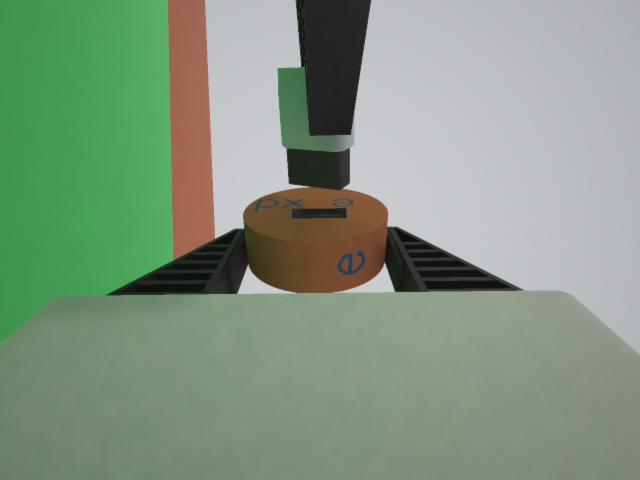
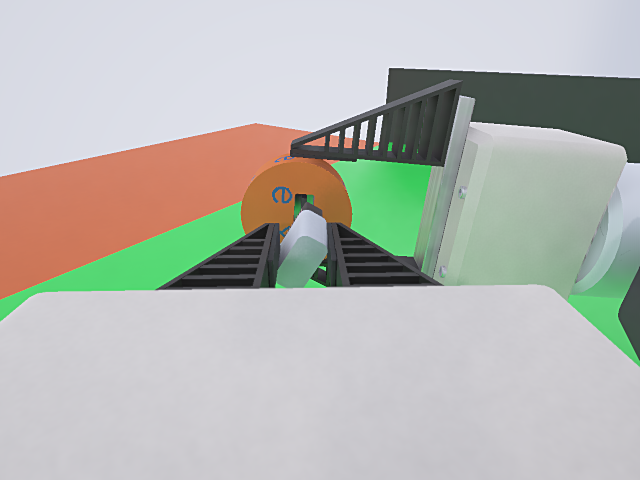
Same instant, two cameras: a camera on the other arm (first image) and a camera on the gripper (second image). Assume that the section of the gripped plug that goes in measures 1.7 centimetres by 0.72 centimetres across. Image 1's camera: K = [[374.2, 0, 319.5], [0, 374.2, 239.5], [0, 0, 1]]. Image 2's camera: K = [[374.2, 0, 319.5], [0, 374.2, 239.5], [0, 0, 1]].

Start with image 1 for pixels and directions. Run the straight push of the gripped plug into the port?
Not yet. Turn the gripped plug 27 degrees anticlockwise, as seen from its tail end. Then slide it straight in.
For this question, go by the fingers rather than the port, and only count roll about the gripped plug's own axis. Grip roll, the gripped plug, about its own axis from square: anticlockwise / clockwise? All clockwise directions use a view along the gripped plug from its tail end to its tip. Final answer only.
Clockwise
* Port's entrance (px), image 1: (319, 213)
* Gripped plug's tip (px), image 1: (318, 183)
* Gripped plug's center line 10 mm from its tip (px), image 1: (317, 149)
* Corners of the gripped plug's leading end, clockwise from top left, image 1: (287, 184), (299, 177), (350, 183), (340, 190)
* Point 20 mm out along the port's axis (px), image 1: (318, 147)
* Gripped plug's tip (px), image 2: (303, 223)
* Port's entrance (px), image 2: (303, 215)
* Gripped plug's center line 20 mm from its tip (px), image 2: (301, 247)
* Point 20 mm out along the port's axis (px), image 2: (303, 235)
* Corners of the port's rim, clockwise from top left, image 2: (294, 193), (314, 194), (311, 235), (292, 234)
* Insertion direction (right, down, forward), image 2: [-0.03, -0.42, 0.91]
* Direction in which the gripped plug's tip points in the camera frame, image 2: [-0.01, -0.44, 0.90]
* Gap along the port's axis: 9.2 mm
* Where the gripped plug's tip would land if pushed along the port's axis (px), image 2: (303, 214)
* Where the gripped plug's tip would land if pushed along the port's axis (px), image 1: (319, 213)
